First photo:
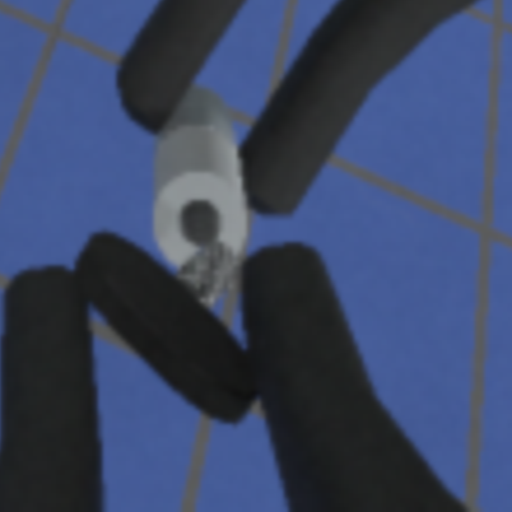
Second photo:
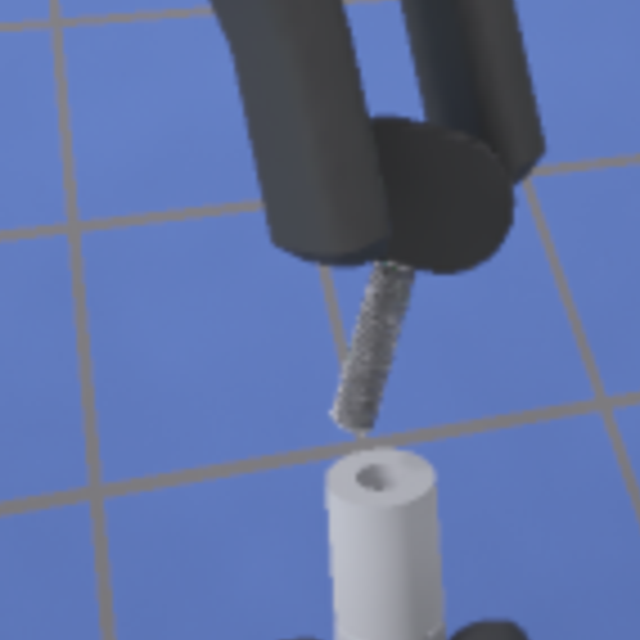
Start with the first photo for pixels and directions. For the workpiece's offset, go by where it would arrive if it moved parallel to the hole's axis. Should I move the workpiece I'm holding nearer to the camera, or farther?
I should move it nearer.

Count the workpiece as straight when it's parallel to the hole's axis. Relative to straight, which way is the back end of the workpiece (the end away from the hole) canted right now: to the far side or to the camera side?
Camera side

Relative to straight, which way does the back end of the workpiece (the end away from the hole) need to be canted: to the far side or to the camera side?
Far side

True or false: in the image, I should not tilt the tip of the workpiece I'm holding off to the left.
False

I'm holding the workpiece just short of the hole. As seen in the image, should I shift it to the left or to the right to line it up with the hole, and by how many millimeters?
To the left, 1.4 mm

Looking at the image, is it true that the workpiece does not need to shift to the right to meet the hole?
Yes

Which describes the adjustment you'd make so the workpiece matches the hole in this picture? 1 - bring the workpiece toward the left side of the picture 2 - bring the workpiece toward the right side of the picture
1
